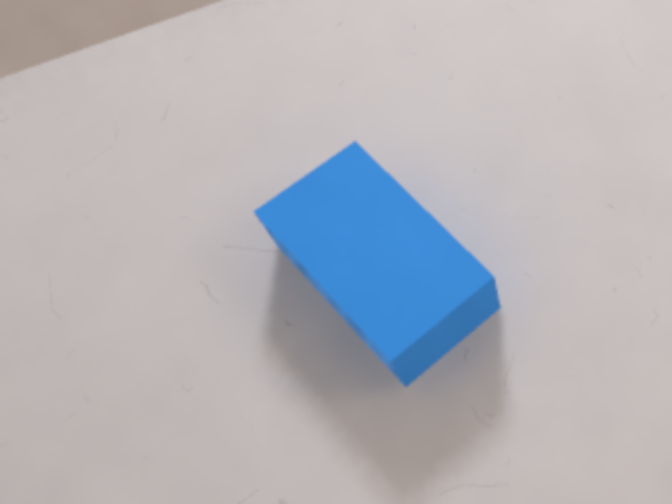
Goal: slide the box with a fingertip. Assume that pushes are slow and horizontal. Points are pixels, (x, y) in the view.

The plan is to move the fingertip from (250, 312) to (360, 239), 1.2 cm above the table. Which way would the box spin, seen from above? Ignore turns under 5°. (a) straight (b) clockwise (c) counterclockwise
b
